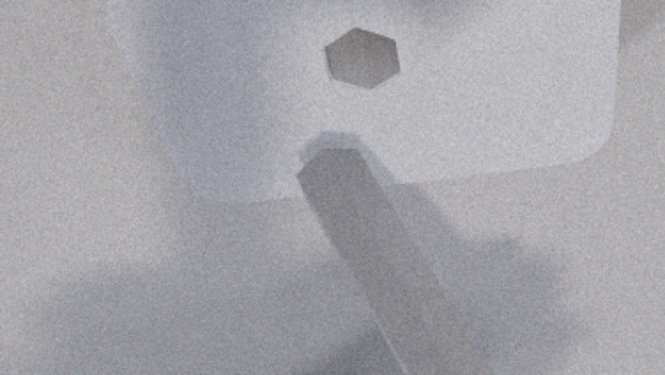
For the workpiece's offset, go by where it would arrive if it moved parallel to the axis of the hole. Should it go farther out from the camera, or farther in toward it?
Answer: Farther in toward the camera, 10 mm.
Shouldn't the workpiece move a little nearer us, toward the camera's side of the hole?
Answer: Yes
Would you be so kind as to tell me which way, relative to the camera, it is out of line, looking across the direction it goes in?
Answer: Away from the camera
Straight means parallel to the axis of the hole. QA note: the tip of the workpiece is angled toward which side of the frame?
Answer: Left
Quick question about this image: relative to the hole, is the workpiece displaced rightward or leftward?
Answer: It's displaced leftward.
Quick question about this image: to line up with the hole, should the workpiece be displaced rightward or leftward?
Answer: It should be displaced rightward.
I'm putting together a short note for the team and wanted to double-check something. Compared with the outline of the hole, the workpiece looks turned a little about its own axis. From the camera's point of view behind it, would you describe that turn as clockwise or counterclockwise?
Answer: Counterclockwise
